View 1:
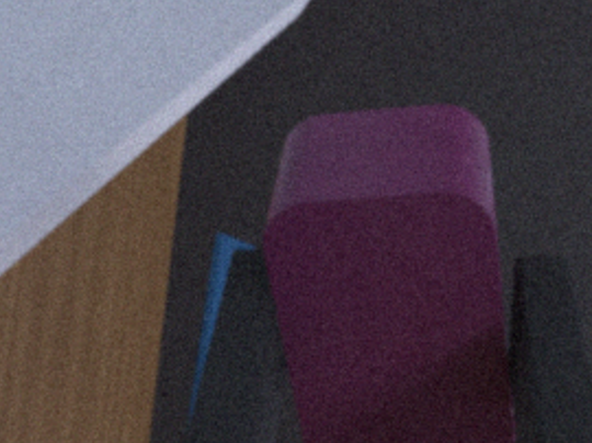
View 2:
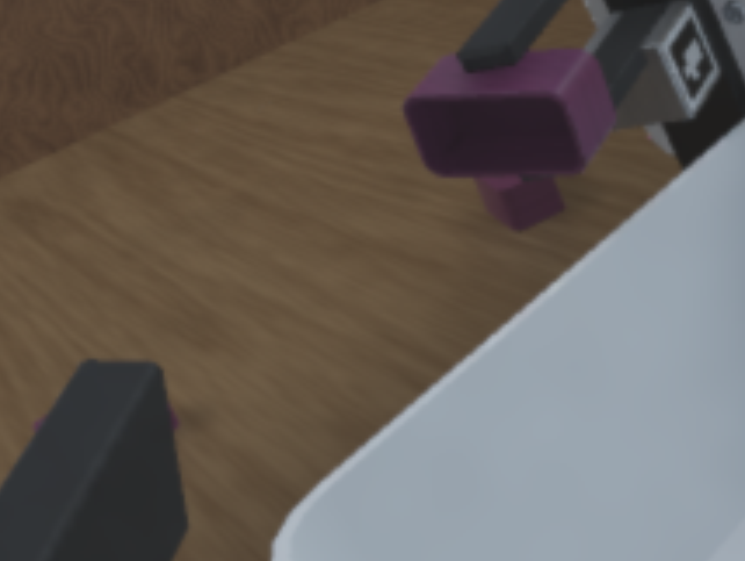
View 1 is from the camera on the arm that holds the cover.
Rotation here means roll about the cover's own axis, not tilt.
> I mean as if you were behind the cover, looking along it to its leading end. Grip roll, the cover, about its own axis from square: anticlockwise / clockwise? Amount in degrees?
8° anticlockwise

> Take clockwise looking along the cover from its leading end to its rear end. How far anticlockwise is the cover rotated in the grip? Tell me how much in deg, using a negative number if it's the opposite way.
-8

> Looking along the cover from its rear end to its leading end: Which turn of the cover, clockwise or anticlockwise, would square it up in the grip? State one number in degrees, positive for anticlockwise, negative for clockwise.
-8

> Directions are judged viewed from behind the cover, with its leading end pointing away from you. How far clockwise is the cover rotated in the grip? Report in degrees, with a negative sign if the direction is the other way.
-8
